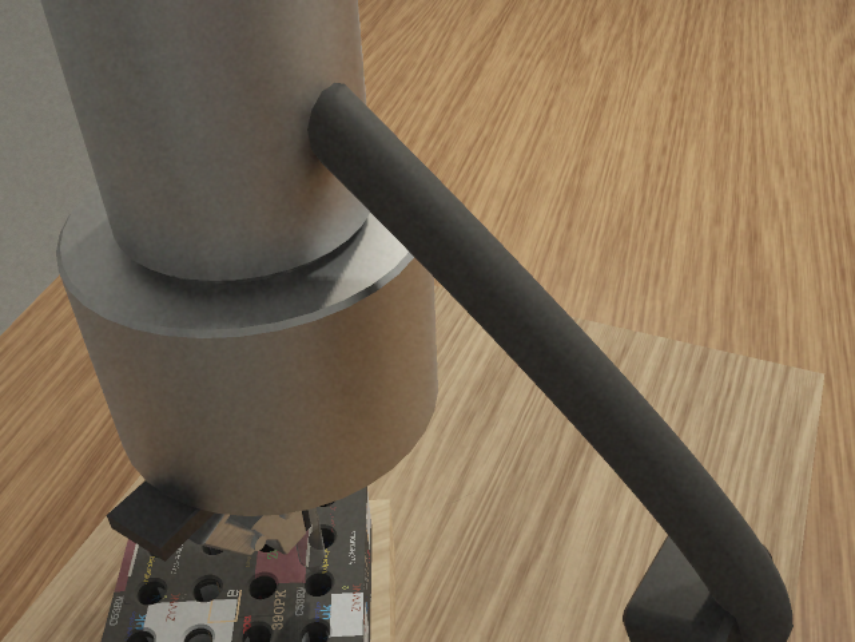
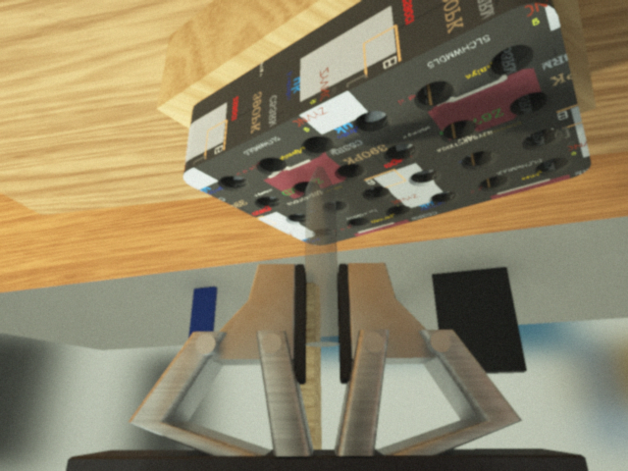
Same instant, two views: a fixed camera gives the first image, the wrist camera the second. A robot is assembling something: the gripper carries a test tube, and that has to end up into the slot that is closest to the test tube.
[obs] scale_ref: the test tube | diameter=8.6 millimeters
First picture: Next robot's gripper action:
It's lined up and straight, so push it straight in.
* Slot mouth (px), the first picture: x=318, y=583
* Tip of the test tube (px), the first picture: x=315, y=570
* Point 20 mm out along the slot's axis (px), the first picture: x=310, y=546
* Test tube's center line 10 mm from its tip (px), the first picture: x=311, y=551
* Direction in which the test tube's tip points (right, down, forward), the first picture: [0.04, 0.77, 0.64]
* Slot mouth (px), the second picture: x=318, y=147
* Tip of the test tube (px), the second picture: x=319, y=168
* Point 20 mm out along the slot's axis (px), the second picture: x=319, y=205
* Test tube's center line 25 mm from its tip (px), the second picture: x=321, y=246
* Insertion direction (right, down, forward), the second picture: [-0.01, -0.92, 0.39]
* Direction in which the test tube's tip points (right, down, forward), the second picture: [-0.01, -0.92, 0.39]
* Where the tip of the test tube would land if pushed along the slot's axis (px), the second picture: x=319, y=147
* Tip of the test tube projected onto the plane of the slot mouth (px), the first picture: x=317, y=583
